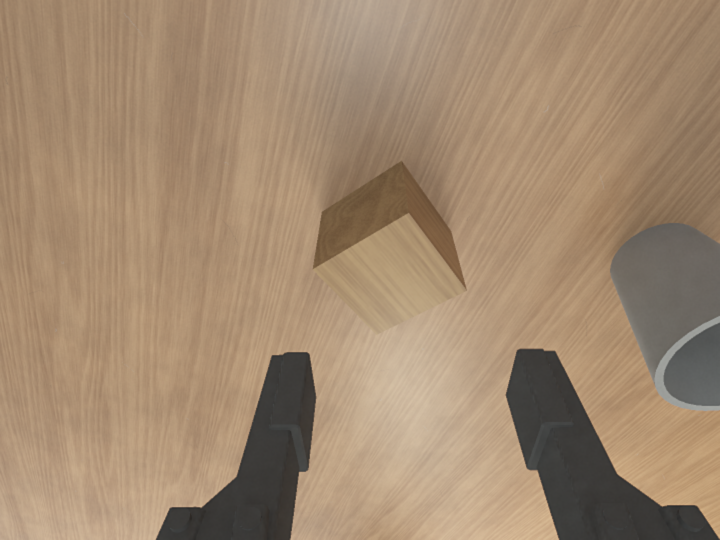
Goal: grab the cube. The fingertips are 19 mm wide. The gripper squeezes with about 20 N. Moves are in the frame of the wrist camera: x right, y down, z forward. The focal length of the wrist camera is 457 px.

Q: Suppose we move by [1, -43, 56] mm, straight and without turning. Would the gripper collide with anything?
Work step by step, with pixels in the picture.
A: Path of the gripper's tip: [411, 374] to [398, 243]
Height above the table: 109 mm to 38 mm
After 62 mm, a finger hits the cube at [321, 278].
Answer: Yes

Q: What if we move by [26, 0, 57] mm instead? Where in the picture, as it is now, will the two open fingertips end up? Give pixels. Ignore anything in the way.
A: [386, 345] and [526, 342]

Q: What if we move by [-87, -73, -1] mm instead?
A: [28, 138] and [222, 131]

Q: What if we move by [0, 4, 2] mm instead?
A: [314, 385] and [508, 383]

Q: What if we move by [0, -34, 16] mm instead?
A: [318, 266] and [494, 262]

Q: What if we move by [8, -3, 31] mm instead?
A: [343, 348] and [505, 345]

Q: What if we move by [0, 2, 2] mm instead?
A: [314, 381] and [508, 378]

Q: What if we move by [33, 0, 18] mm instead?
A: [414, 363] and [590, 361]
